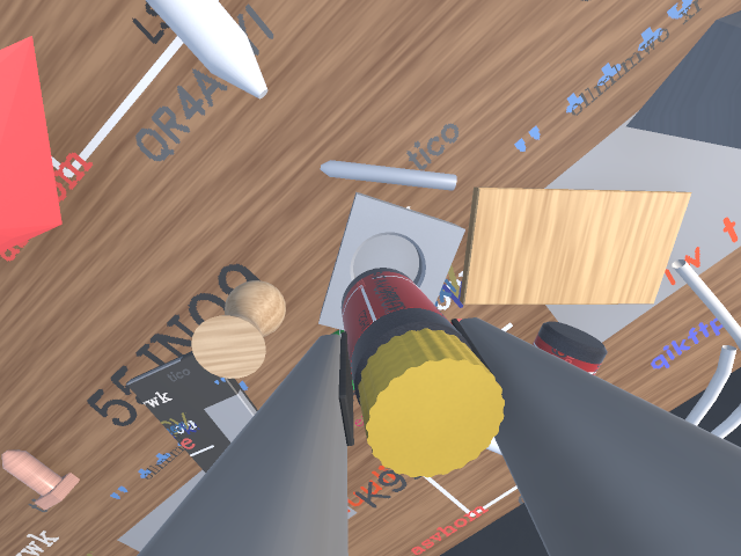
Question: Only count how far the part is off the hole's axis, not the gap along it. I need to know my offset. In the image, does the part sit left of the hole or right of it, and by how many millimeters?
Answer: Left of it, 7.2 mm

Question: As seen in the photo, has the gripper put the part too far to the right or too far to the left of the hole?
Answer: It has put it too far to the left.

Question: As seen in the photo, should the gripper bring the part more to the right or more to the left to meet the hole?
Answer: It should bring it more to the right.

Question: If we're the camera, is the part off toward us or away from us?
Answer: away from us

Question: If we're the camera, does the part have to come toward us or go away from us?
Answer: toward us

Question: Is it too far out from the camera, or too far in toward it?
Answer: Too far out from the camera, 4.0 mm.

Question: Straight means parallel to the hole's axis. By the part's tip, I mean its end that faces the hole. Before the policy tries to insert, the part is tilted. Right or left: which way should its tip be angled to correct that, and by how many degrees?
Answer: Right, 5.6 degrees
